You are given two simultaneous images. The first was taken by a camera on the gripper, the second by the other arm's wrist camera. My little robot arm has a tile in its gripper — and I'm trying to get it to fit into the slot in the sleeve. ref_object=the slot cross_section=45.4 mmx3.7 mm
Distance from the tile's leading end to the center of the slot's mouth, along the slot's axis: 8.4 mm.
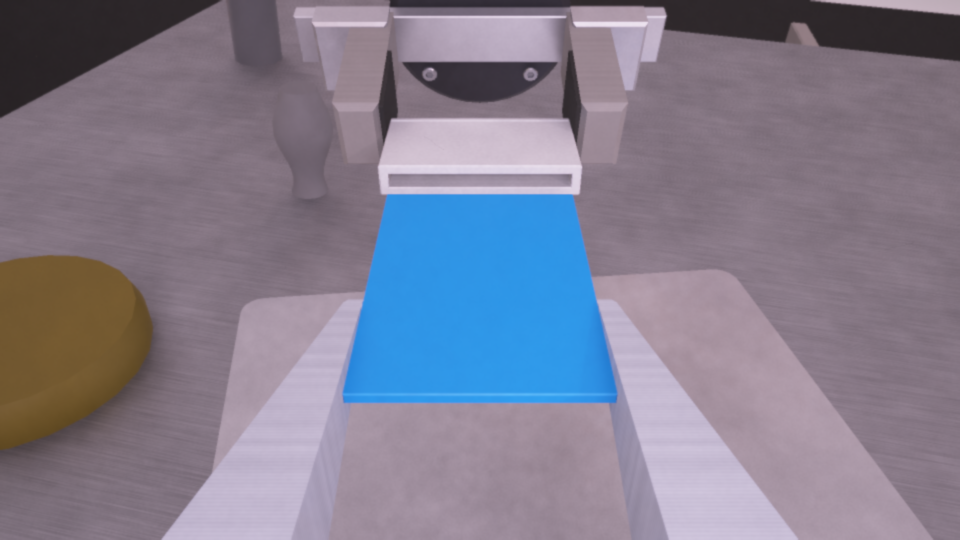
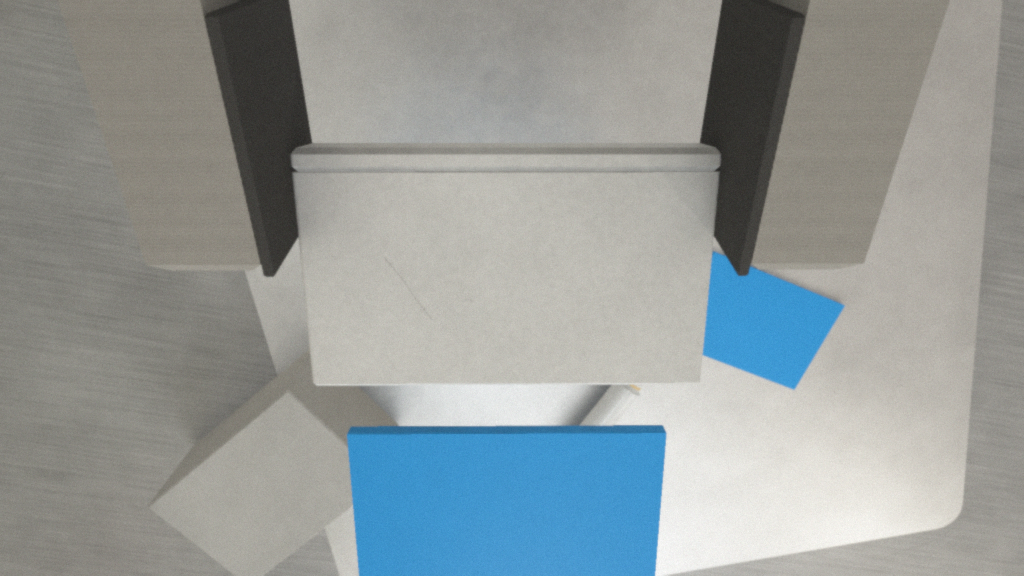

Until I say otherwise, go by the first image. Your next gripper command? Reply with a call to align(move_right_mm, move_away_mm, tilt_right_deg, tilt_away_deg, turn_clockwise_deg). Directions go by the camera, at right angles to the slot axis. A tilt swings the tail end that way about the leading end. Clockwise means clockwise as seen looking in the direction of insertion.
align(0.0, 0.0, 0, 0, 0)
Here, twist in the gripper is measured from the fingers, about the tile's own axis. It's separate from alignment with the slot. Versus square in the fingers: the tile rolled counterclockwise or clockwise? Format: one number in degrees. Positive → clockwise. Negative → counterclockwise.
0
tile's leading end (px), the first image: [480, 197]
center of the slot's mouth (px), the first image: [480, 180]
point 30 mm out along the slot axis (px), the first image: [480, 247]
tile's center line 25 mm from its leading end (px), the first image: [480, 256]
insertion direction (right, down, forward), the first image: [0.00, -0.58, 0.82]
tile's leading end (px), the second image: [507, 428]
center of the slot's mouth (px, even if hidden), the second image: [507, 372]
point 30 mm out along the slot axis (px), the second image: [507, 558]
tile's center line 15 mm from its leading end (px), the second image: [507, 520]
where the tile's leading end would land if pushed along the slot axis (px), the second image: [507, 372]
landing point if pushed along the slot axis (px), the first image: [480, 180]
